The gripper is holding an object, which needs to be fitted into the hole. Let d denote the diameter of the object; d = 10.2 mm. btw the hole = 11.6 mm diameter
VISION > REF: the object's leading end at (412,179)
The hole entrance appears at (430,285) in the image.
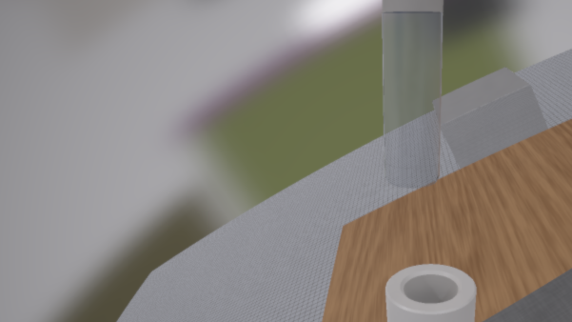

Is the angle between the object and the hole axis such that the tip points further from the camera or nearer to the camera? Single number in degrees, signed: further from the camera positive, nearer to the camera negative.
0
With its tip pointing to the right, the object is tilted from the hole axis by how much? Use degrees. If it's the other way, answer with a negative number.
-1
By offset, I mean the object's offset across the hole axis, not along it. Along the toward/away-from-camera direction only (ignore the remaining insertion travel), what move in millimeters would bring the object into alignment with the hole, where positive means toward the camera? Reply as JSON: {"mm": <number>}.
{"mm": -0.9}
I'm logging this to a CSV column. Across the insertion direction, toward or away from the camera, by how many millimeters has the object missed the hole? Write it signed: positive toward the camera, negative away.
0.9
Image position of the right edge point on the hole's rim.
(458,285)
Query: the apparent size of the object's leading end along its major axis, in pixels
49
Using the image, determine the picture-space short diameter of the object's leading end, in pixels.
16
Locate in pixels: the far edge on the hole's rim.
(430,271)
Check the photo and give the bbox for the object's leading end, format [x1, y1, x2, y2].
[387, 172, 436, 188]
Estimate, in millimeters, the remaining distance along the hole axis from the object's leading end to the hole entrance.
23.8 mm
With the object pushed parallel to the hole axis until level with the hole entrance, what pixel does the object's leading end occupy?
(414,288)
